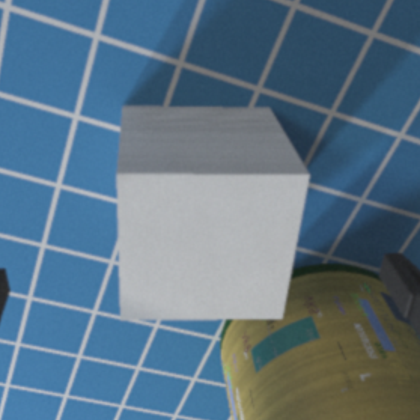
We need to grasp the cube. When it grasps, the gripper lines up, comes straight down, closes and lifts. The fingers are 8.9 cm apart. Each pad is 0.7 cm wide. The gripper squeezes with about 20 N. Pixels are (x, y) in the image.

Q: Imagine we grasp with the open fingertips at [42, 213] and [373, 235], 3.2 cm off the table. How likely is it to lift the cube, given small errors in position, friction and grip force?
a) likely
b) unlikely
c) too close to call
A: a
